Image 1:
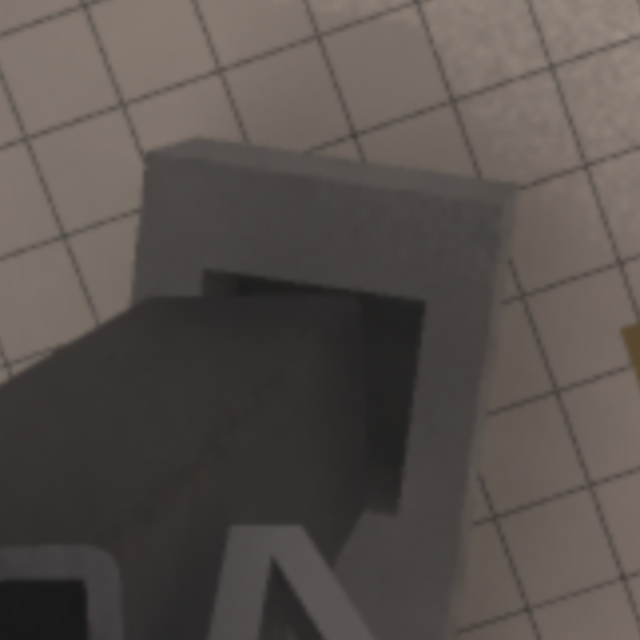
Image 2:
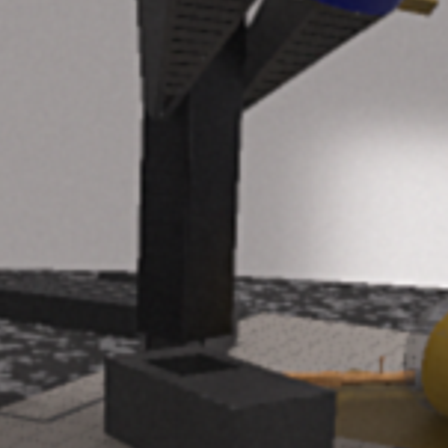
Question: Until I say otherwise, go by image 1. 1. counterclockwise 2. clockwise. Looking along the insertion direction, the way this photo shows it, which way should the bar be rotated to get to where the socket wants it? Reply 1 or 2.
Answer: 2
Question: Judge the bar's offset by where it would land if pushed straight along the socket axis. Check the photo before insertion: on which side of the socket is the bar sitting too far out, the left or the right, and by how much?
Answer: The left, 2.8 mm
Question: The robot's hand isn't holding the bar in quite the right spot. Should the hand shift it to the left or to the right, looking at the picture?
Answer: It should shift it to the right.
